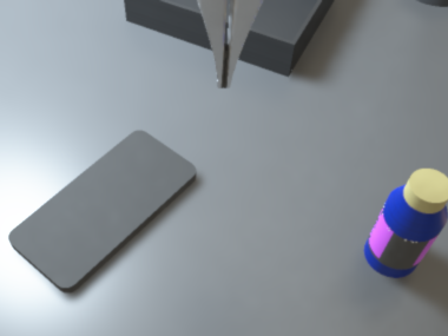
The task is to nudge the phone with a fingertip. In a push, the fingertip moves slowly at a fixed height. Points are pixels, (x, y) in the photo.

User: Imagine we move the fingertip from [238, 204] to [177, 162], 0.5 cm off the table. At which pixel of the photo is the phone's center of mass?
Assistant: [106, 204]

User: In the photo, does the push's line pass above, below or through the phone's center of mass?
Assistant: Above it

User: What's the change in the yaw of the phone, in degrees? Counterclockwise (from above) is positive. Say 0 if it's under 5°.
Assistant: 13
